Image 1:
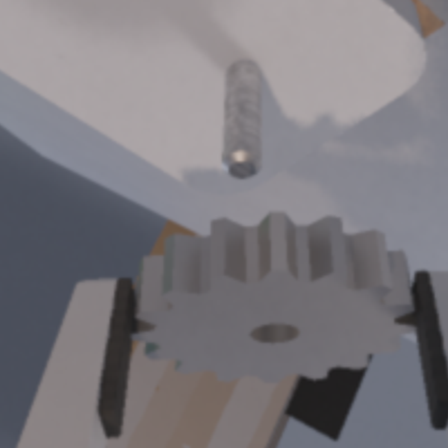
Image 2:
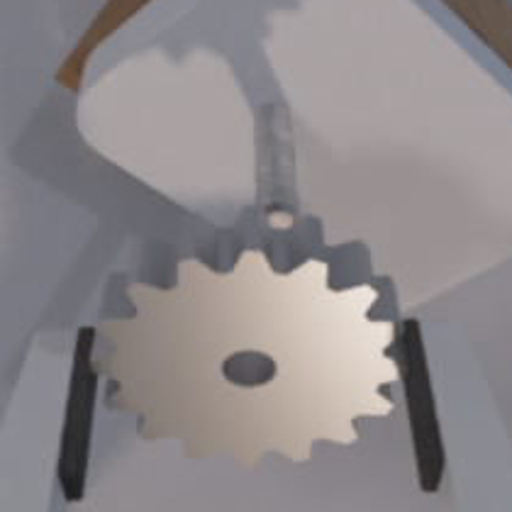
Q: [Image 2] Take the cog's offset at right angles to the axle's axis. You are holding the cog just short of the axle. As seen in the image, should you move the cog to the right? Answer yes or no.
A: Yes

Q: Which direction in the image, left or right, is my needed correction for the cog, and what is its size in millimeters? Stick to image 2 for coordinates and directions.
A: Right, 4.5 mm

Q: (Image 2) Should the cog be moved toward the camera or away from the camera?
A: away from the camera

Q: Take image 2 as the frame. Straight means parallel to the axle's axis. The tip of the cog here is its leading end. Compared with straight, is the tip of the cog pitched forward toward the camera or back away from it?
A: The tip is pitched back away from the camera.
